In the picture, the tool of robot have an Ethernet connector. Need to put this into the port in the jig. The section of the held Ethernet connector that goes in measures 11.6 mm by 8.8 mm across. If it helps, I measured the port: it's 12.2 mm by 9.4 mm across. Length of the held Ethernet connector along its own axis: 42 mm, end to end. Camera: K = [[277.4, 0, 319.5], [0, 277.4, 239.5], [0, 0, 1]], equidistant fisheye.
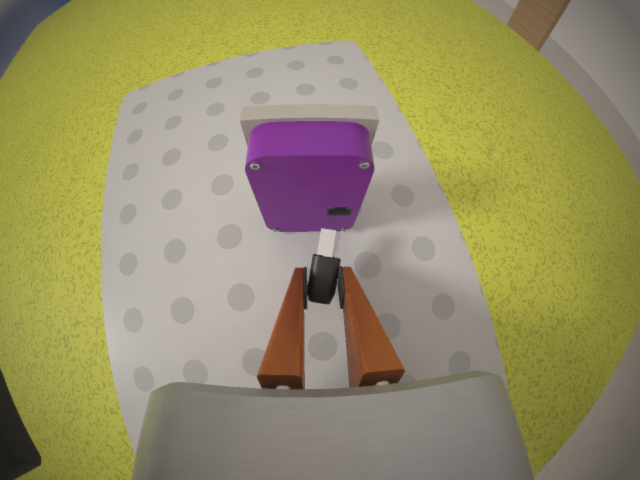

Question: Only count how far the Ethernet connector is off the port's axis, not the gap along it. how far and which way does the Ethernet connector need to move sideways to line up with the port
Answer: 5.0 mm right
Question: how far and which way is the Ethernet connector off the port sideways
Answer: 5.0 mm left
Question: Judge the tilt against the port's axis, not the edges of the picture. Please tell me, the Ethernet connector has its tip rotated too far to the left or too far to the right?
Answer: Too far to the right.
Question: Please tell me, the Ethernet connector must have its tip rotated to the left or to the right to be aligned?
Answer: To the left.
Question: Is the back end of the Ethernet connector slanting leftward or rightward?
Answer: It slants leftward.
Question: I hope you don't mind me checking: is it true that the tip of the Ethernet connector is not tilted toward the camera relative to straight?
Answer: No
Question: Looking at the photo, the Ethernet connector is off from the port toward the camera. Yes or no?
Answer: No
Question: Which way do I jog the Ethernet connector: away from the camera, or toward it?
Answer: toward
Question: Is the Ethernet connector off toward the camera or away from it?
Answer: away
